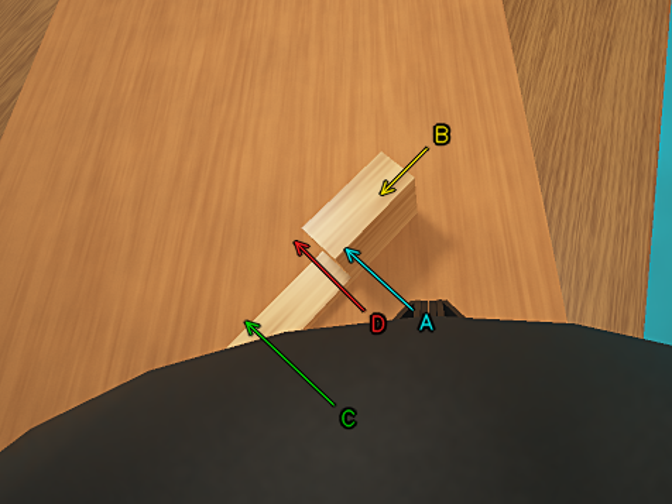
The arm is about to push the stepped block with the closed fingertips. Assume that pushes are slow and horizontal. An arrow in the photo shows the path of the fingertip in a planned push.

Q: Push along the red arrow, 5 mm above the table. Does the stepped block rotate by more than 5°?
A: Yes
